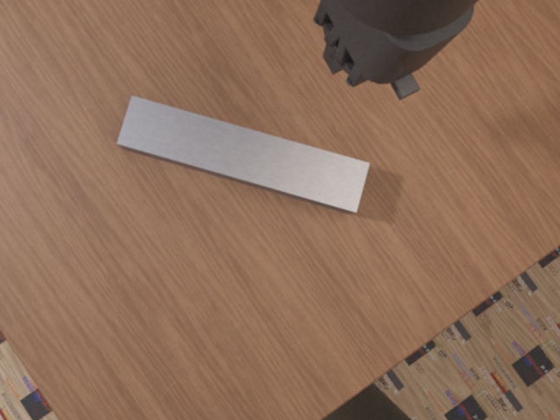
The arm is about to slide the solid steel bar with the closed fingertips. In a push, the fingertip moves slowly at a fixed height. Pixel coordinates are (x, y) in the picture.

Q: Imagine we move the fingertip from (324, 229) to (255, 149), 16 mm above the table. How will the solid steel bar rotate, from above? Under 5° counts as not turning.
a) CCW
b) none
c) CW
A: a
